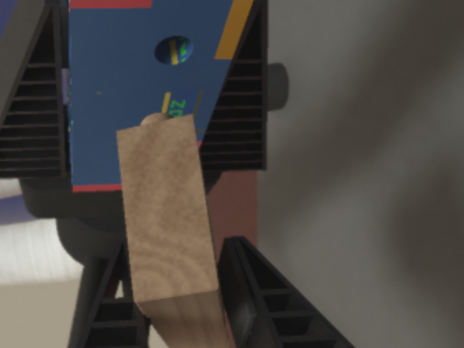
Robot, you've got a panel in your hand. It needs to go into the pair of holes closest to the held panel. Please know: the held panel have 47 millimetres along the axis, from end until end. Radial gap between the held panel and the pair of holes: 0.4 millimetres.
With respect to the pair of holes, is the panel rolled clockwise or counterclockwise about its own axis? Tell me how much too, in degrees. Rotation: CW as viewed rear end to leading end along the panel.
counterclockwise, 17°

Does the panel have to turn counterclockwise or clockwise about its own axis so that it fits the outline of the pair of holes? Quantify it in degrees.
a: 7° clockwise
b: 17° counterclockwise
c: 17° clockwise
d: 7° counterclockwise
c

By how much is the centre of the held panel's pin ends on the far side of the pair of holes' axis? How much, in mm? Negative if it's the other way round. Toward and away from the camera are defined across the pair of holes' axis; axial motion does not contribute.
6.2

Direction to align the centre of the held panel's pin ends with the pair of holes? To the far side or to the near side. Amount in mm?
near side, 6.2 mm

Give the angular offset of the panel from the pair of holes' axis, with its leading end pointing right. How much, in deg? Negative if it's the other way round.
-1

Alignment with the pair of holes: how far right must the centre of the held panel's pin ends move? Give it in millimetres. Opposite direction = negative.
-0.5

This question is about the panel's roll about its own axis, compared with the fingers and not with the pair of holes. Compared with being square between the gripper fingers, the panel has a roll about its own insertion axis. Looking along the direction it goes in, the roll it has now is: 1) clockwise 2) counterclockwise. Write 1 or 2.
2

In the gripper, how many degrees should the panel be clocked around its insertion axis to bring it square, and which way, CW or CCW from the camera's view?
17° CW

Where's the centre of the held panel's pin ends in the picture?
(169, 165)

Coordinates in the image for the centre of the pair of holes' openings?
(161, 106)

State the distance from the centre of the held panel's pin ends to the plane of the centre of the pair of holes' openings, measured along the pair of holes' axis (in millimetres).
14.5 mm

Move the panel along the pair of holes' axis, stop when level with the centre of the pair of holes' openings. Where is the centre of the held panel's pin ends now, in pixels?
(164, 120)
